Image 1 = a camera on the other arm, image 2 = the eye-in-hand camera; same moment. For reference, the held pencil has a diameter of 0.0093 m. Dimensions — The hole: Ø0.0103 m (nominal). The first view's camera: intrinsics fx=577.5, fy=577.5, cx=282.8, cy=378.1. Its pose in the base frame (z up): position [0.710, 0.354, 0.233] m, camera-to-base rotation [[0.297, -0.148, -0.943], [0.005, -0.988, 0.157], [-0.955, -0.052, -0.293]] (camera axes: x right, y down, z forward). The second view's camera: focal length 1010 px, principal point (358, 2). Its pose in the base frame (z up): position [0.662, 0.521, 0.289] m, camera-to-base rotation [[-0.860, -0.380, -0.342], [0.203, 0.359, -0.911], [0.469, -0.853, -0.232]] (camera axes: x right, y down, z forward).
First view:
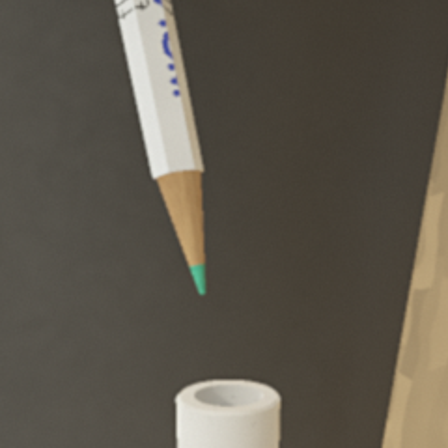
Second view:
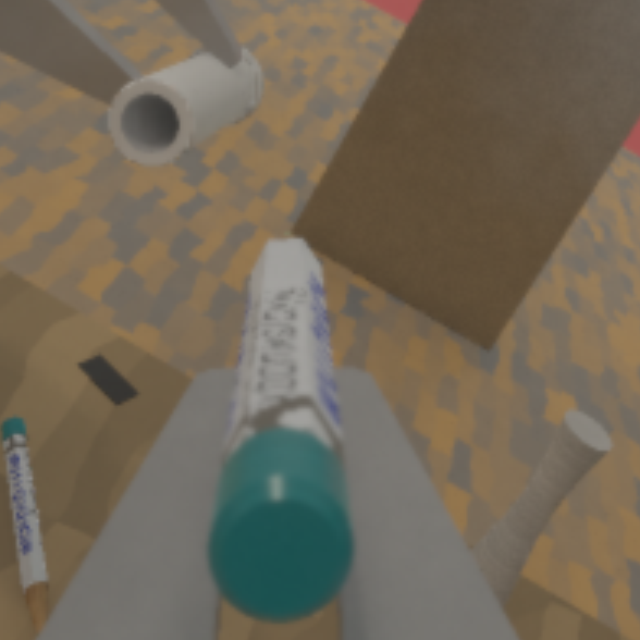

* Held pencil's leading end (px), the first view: (202, 293)
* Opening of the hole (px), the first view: (228, 394)
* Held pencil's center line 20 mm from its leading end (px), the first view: (180, 185)
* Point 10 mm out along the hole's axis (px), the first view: (228, 328)
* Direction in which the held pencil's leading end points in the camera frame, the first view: [0.17, 0.96, 0.21]
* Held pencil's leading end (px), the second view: (287, 234)
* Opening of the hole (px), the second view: (149, 123)
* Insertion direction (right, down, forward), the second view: [0.14, -0.07, 0.99]
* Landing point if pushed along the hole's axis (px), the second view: (300, 216)
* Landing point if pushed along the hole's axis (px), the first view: (203, 346)
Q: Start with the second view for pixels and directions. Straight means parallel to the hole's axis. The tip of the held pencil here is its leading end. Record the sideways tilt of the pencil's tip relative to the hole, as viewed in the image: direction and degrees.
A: Left, 12°
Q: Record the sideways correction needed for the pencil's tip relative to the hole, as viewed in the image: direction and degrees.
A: Right, 12°
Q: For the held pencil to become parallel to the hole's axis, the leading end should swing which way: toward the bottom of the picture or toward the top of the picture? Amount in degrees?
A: 5 degrees up
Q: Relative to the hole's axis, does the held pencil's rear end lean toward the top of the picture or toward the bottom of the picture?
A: Up
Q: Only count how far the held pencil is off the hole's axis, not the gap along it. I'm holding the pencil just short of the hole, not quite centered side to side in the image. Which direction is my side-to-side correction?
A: Leftward.
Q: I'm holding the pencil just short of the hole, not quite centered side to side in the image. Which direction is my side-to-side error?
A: Rightward.
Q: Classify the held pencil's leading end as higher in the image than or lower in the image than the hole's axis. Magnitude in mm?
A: 15 mm lower
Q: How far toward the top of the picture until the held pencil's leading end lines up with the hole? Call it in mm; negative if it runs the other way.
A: +15
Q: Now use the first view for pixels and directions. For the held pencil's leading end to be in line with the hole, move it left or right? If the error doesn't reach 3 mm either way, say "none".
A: Right
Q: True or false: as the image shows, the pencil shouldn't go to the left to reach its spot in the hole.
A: True
